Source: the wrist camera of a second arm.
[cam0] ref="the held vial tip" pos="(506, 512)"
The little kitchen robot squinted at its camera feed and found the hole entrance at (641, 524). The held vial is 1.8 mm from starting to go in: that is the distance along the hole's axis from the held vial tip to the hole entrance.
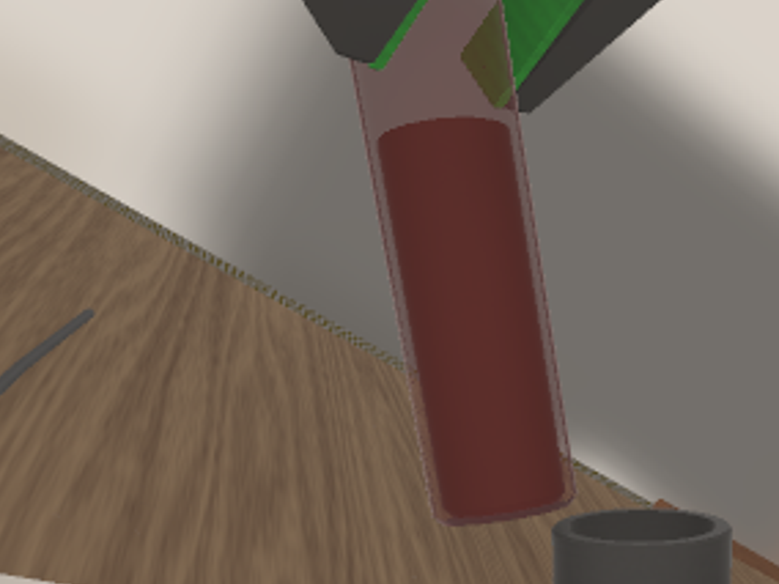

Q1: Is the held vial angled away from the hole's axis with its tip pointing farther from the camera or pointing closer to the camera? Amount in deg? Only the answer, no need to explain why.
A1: Closer, 4°

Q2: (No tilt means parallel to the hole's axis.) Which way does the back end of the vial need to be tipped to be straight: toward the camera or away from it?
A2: The back end needs to be tipped toward the camera.

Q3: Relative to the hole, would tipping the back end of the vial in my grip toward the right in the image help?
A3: Yes

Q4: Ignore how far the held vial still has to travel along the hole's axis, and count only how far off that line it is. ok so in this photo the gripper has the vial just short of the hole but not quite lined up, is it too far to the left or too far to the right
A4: too far to the left

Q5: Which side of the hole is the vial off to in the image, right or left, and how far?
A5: Left, 17 mm

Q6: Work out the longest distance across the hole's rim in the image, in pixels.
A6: 149 px

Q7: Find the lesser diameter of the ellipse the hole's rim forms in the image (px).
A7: 31 px

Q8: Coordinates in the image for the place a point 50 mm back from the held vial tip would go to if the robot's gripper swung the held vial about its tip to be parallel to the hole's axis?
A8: (488, 79)

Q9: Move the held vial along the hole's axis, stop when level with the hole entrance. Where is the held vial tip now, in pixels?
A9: (507, 526)
